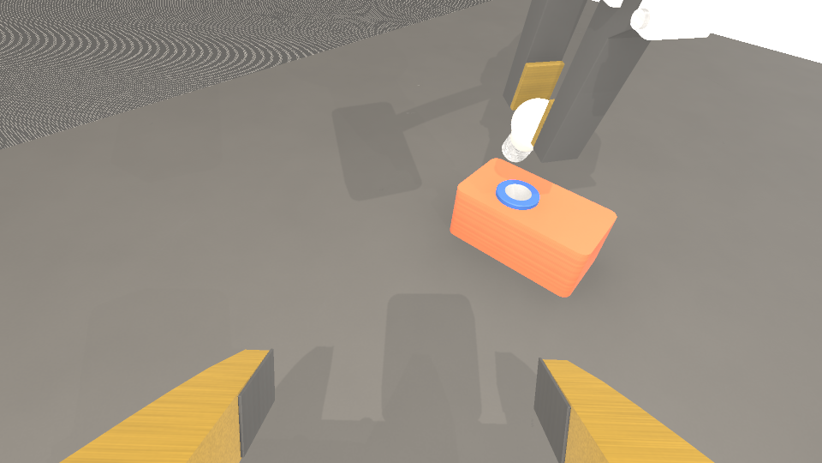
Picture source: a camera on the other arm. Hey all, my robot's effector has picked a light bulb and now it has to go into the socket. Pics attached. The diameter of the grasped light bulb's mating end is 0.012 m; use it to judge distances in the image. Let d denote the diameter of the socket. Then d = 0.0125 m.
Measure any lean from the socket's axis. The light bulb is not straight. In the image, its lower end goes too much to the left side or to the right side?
left

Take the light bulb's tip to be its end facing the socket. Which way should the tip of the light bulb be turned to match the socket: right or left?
Right

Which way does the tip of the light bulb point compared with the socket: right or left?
Left

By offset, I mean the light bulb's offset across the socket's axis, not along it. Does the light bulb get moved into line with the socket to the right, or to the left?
right

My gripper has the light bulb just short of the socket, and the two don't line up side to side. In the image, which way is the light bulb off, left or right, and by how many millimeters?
Left, 6.8 mm

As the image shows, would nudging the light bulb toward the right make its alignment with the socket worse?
No

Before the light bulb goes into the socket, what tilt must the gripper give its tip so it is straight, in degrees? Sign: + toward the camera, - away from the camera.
+30°

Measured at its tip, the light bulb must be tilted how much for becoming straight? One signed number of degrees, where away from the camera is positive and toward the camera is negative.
-30°

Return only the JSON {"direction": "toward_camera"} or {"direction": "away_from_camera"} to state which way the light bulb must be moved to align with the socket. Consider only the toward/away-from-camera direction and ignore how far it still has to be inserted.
{"direction": "toward_camera"}

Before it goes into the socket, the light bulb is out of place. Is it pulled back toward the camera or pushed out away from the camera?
Pushed out

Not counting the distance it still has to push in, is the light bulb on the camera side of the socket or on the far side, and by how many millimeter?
On the far side, 3.0 mm.
